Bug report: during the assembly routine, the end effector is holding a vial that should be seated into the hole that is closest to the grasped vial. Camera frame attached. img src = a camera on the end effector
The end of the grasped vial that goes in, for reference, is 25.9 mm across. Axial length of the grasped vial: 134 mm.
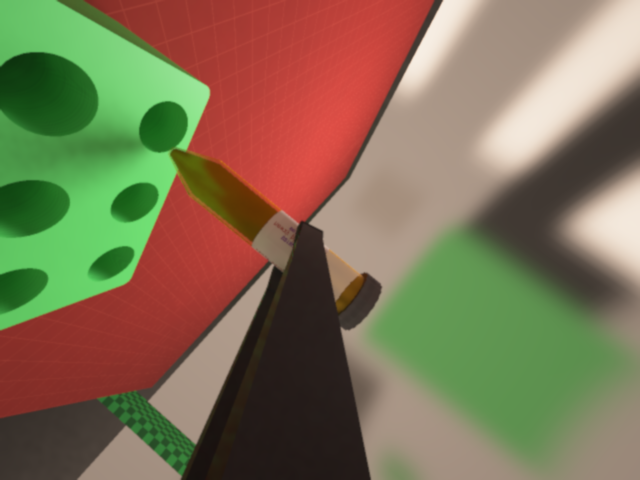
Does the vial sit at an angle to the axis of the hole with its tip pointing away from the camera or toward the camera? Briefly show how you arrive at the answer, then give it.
Tip at (173,151)
50 mm back along its center line: (244,209)
If it were straight, that would be at (243,205)
The difference has a component of 4.0 px away from the camera
At about 0.74 px/mm, that's 4.0 / 0.74 = 5.4 mm
Its rear end leans asin(5.4 / 50) = 6° that way, so its tip points toward the camera
Answer: Toward
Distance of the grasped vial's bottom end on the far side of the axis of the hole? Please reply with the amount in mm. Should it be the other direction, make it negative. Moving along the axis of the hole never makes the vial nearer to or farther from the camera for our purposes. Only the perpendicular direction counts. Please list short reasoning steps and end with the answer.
Tip at (173,151), hole at (165,128)
Gap along the axis ≈ 7.6 mm
Pushed straight in, it lands at (162,144)
Its miss has a component of 7.7 px away from the camera
Scale that way ≈ 1.51 px/mm
Offset = 7.7 / 1.51 = 5.1 mm
Answer: 5.1
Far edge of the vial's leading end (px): (176,154)
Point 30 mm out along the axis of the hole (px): (208,160)
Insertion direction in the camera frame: [-0.79, -0.60, 0.09]
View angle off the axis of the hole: 48°
